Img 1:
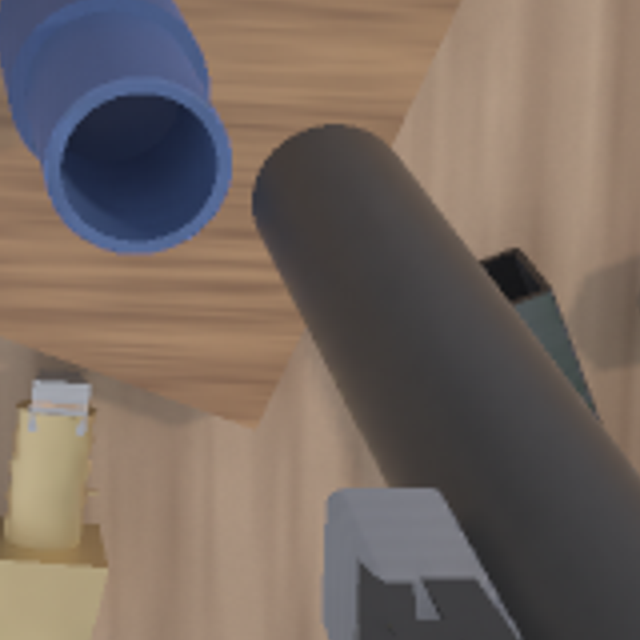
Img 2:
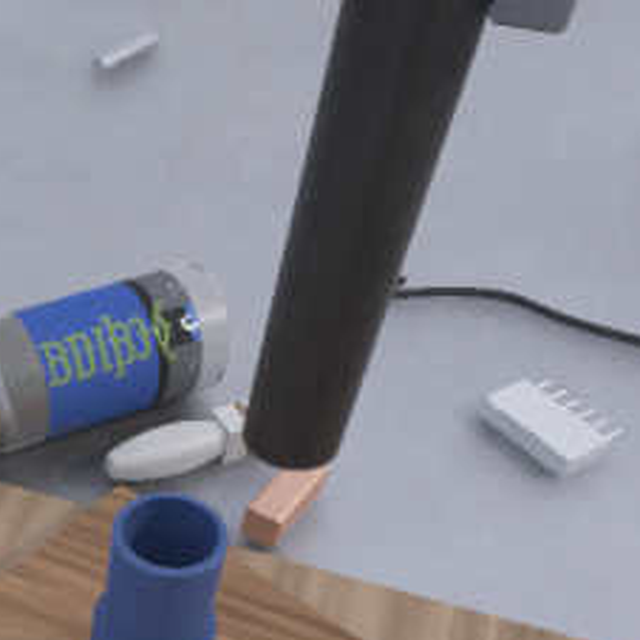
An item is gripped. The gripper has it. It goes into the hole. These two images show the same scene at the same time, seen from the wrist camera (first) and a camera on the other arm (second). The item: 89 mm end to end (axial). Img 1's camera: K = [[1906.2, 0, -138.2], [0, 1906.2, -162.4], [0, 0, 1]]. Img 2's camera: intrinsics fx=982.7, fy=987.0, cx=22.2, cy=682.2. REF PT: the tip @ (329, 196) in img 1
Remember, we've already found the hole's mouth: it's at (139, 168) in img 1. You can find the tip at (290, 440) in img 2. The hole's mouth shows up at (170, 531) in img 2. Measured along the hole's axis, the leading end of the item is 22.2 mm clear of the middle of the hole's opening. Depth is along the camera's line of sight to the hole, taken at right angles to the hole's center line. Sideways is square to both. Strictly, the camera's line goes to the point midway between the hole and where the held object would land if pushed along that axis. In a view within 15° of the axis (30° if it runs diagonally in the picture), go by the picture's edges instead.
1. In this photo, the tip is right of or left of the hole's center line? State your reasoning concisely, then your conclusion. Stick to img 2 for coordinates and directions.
Tip at (290, 440), hole at (170, 531)
Gap along the axis ≈ 22.2 mm
Pushed straight in, it lands at (262, 535)
Its miss has a component of 90.9 px right
Scale that way ≈ 5.51 px/mm
Offset = 90.9 / 5.51 = 16.5 mm
Final answer: right
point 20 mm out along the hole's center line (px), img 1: (167, 240)
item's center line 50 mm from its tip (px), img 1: (489, 452)
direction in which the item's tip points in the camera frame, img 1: [0.00, -0.21, 0.98]
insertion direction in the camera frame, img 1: [0.00, -0.21, 0.98]
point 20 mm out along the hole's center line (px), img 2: (185, 447)
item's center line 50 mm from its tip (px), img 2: (380, 124)
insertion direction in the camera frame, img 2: [0.00, 0.58, 0.82]
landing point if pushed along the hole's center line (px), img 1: (281, 119)
